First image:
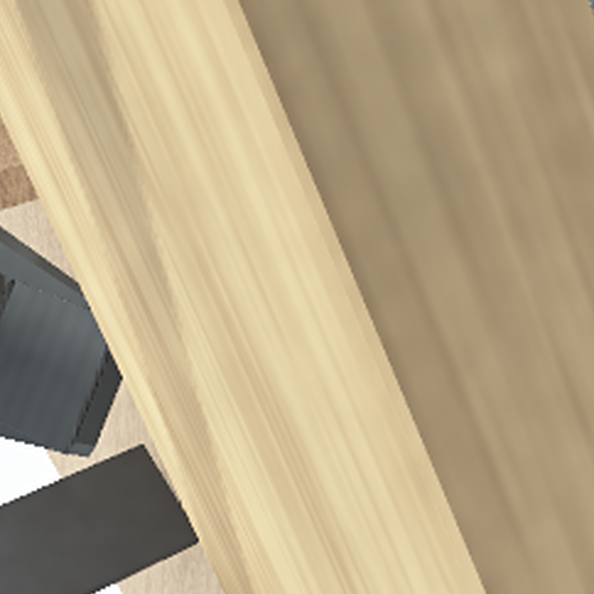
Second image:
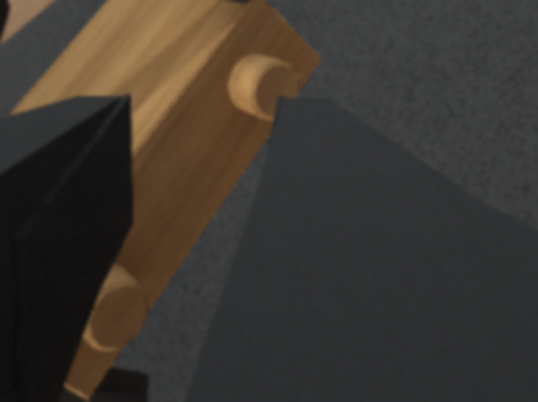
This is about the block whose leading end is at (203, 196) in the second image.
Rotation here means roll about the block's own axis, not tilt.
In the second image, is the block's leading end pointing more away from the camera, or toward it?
toward
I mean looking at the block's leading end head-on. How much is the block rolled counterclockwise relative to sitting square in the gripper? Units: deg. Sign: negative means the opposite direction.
-27
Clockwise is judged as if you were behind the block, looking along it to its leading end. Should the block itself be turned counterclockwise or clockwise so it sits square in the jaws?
clockwise
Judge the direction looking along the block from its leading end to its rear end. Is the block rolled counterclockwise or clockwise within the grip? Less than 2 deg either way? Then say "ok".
clockwise
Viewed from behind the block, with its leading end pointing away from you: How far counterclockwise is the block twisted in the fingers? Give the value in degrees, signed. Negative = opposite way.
27
